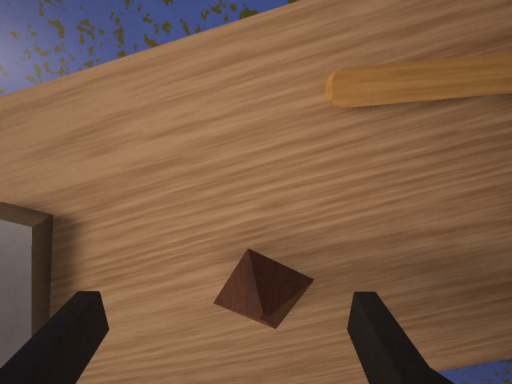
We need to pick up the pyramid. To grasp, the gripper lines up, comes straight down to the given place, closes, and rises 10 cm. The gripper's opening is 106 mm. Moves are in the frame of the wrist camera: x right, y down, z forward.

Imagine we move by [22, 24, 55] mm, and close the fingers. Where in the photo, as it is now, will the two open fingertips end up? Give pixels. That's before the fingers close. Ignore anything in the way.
[190, 308] and [352, 309]

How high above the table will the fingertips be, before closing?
15 mm

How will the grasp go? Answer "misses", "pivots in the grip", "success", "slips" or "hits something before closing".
slips

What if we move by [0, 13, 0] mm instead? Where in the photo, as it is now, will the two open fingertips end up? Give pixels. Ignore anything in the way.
[104, 341] and [350, 341]

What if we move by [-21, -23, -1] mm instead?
[54, 258] and [302, 259]
